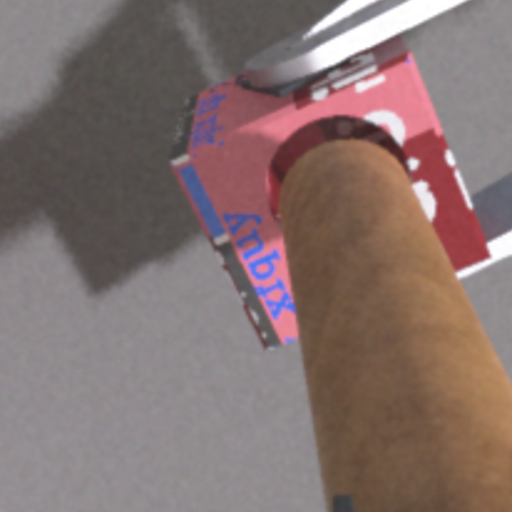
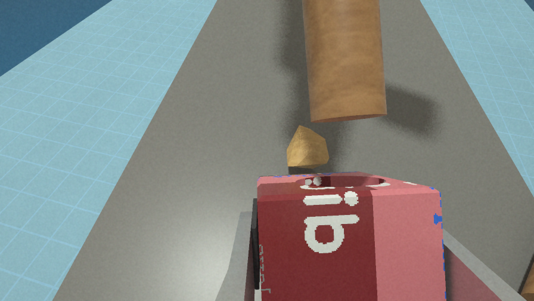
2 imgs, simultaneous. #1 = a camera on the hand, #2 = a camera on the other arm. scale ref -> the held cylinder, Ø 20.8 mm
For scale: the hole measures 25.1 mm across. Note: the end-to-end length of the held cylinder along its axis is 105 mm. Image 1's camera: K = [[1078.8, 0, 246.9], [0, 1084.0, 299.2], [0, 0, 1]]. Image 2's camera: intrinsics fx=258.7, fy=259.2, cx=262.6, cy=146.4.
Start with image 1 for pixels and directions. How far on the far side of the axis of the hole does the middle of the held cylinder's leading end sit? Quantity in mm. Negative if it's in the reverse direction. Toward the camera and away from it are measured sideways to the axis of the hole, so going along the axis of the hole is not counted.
-3.2
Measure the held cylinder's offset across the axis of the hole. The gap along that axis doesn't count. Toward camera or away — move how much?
3.2 mm away from the camera.
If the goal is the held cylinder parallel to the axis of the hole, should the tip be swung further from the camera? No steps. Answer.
Yes
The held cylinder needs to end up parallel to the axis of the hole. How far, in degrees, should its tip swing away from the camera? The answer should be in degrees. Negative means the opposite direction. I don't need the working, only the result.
1.6
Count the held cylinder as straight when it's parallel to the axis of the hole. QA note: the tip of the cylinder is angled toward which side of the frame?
Left
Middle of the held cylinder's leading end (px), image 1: (345, 204)
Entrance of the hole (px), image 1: (338, 187)
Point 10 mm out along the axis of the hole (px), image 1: (343, 207)
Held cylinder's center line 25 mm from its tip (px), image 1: (366, 269)
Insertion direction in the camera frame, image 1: [0.01, -0.41, 0.91]
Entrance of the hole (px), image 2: (338, 180)
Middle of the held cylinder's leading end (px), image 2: (347, 118)
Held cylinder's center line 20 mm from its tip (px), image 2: (342, 49)
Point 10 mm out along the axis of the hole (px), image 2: (336, 146)
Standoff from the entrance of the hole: 17.8 mm
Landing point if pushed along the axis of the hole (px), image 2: (350, 180)
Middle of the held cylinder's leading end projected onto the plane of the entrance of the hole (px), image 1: (337, 168)
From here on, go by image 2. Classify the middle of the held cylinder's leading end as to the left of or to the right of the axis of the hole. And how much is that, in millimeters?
3.3 mm right
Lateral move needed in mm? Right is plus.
-3.3 mm
